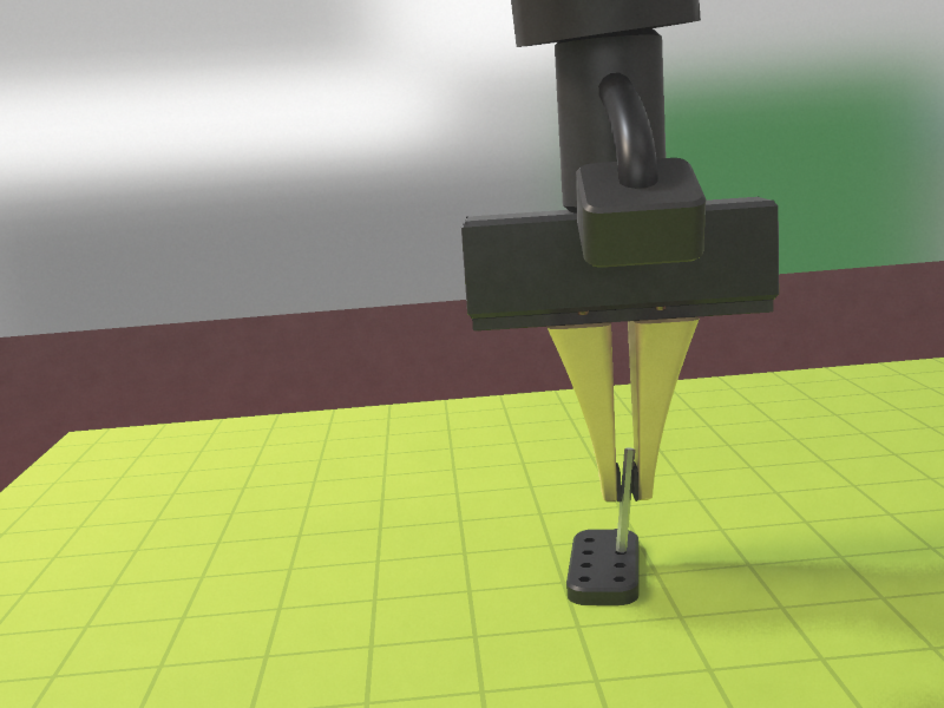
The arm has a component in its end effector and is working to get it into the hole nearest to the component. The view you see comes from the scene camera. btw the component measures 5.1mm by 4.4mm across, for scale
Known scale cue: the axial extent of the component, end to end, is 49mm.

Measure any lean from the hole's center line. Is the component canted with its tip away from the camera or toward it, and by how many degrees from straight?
Tip toward the camera, 6°
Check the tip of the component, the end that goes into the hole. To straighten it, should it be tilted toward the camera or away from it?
Away from it
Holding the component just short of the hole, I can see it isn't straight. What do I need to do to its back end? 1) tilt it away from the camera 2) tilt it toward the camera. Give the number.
2
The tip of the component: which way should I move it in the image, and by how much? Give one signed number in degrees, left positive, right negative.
-7°
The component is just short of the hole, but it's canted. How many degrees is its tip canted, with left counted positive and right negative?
+7°
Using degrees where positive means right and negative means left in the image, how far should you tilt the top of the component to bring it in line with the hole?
-7°
